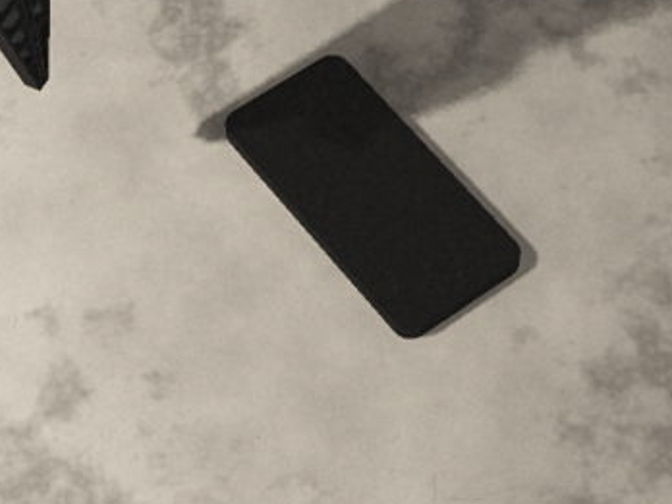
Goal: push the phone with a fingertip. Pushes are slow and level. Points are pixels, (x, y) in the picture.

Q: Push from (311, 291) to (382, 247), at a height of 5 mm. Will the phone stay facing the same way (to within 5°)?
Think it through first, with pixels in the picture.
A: In the picture, it goes mostly right.
The center of mass is at (370, 191).
The push's line passes below the center of mass.
Pushing right, below the center of mass, turns it counterclockwise.
Answer: No.
